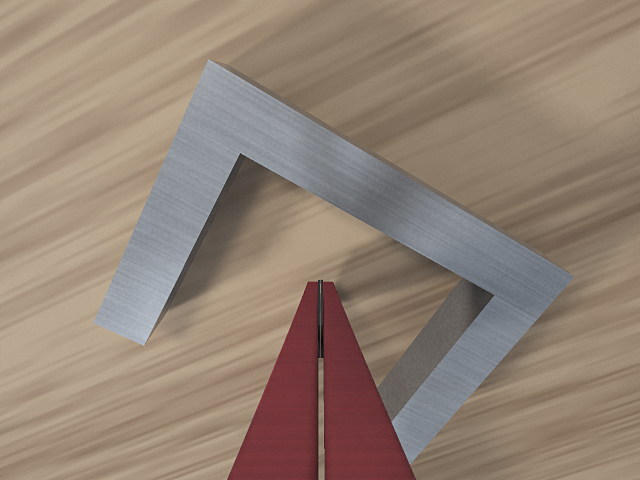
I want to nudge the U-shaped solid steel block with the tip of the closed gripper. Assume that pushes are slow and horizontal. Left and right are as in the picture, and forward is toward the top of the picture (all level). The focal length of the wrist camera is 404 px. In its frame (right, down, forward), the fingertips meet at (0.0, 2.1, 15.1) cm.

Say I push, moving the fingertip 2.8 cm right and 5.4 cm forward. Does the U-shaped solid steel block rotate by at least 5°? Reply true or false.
false
